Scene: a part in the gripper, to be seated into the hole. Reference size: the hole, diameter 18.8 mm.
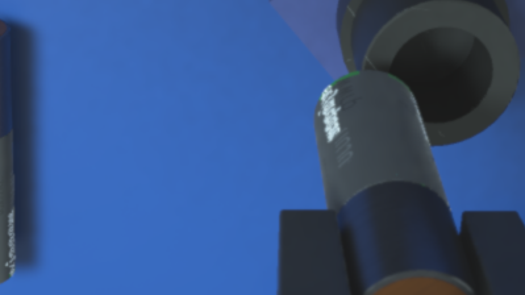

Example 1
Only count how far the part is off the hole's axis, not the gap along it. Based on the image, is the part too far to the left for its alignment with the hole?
Yes

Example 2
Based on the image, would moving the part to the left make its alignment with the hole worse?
Yes

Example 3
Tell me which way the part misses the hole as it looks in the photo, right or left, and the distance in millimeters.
Left, 14.8 millimeters
